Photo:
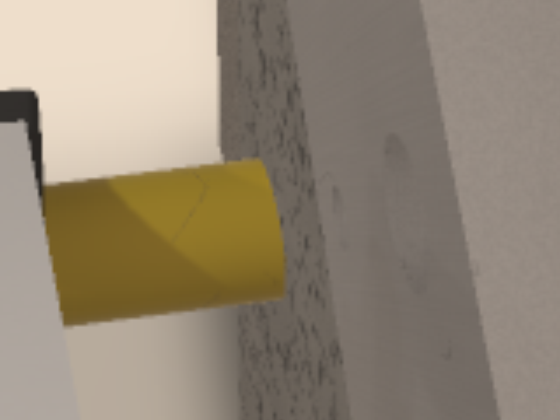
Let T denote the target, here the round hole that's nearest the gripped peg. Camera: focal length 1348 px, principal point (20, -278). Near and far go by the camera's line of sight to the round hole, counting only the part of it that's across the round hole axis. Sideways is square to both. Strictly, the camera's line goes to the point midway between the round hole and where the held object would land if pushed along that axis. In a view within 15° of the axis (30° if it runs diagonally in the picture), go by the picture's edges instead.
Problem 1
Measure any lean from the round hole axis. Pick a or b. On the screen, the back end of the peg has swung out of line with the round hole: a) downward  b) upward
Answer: a
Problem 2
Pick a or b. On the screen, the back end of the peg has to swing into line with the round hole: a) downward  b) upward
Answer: b
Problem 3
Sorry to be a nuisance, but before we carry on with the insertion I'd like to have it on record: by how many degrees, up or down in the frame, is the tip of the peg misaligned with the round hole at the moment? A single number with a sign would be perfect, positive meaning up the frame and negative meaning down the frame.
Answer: +2°
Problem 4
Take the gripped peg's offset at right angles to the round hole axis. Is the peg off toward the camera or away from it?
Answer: away
